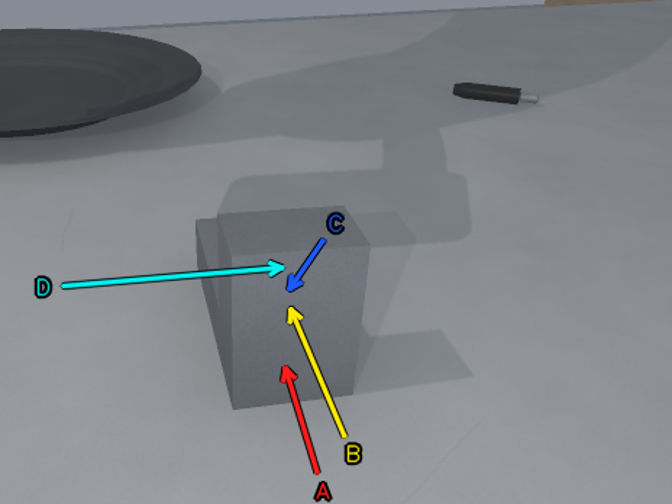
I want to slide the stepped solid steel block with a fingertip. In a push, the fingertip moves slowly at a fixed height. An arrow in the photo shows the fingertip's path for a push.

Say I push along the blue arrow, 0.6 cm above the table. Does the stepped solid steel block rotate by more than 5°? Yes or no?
Yes
